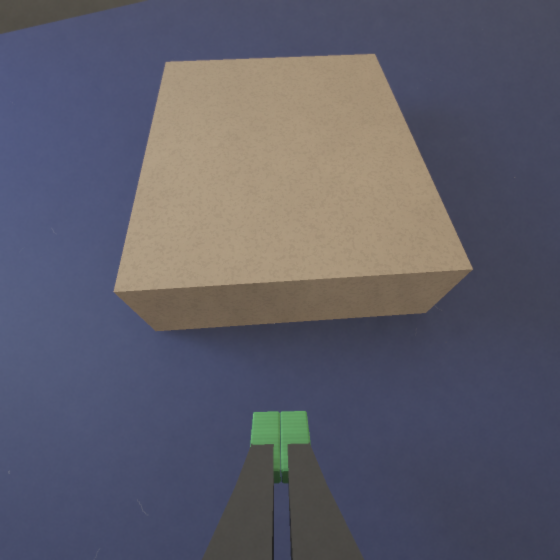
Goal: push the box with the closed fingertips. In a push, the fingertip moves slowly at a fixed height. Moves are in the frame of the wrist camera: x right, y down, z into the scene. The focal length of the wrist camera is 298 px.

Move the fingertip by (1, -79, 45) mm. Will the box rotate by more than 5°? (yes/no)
no

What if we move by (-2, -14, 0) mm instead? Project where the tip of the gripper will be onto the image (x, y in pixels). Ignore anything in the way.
(275, 385)

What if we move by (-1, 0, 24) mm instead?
(278, 395)

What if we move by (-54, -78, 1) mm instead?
(155, 235)

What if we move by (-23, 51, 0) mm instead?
(226, 535)

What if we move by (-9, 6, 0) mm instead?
(258, 431)

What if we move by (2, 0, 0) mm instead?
(284, 417)
